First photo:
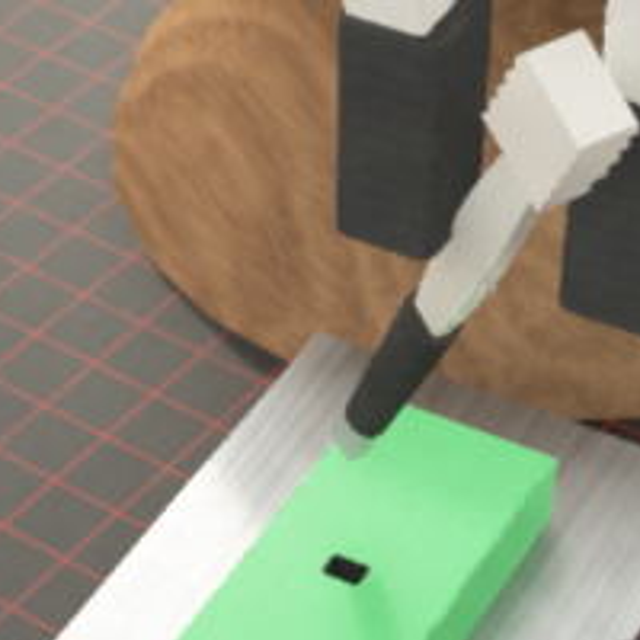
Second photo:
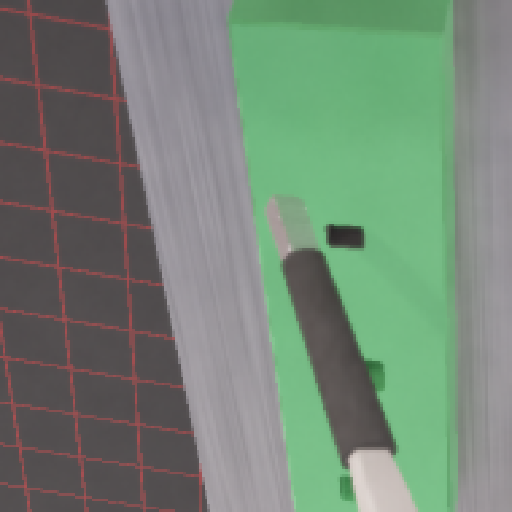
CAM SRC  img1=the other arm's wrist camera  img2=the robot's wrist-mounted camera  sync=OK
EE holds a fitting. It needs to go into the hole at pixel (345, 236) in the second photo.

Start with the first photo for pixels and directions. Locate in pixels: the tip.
[348, 444]
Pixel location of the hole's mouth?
[345, 569]
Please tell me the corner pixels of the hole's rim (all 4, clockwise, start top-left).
[334, 553], [370, 567], [356, 586], [320, 571]
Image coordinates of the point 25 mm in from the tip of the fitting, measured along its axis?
[412, 346]
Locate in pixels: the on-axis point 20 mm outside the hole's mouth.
[348, 422]
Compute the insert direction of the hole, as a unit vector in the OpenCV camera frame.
[0.01, 0.65, 0.76]
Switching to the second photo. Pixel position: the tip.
[282, 201]
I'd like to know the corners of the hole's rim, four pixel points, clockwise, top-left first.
[325, 224], [362, 227], [364, 249], [327, 246]
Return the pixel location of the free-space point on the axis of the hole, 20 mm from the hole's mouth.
[317, 354]
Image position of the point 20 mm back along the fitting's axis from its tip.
[335, 356]
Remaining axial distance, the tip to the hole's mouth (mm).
7.2 mm
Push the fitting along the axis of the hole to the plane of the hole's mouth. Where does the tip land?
[294, 161]
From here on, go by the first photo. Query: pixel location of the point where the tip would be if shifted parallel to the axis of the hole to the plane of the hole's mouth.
[347, 496]
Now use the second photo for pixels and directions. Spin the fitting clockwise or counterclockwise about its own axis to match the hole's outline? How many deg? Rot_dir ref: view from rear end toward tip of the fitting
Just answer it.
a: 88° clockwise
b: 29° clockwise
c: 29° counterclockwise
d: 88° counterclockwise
c
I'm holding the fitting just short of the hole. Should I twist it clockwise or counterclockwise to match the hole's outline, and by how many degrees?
Counterclockwise, 29 degrees.
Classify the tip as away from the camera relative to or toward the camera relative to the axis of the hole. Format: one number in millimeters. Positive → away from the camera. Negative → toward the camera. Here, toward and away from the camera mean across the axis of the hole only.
-7.9
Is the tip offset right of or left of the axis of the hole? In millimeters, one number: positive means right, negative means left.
-7.5
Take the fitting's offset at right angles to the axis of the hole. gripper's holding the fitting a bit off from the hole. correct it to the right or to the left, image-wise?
to the right
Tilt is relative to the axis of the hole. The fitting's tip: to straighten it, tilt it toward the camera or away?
Away, by 9°.
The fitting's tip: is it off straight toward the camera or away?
Toward, by 9°.
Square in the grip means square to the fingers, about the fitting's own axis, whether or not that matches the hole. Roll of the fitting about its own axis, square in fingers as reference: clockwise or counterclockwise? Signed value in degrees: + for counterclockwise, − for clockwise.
-32
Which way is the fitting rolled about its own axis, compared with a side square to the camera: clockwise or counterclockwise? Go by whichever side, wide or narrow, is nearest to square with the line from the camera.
clockwise
